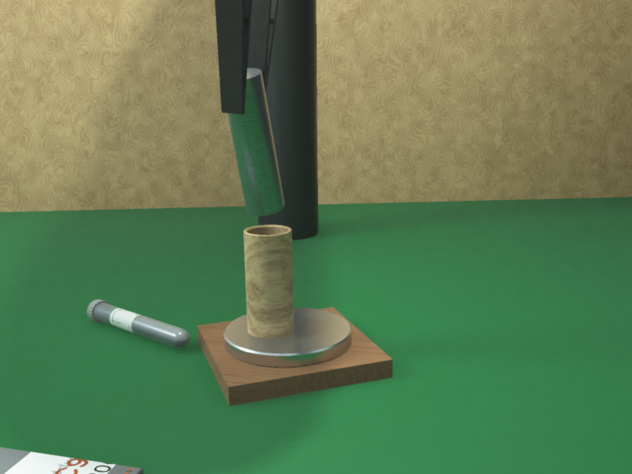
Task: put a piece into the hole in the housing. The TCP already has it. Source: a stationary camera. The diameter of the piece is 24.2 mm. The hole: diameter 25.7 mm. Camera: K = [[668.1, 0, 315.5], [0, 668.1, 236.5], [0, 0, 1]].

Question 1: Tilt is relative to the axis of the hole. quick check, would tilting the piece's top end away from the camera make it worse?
no
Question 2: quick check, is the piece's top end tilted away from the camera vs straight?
no
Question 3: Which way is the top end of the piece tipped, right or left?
It's tipped left.
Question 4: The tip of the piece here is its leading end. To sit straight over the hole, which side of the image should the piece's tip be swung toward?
Left
